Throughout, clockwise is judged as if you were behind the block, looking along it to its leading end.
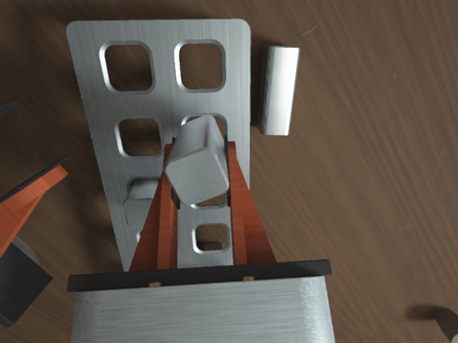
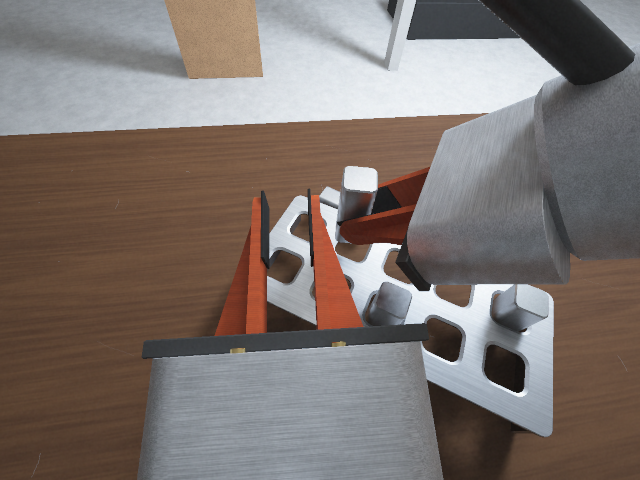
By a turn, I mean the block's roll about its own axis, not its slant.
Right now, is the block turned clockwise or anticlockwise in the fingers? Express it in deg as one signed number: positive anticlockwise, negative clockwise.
20
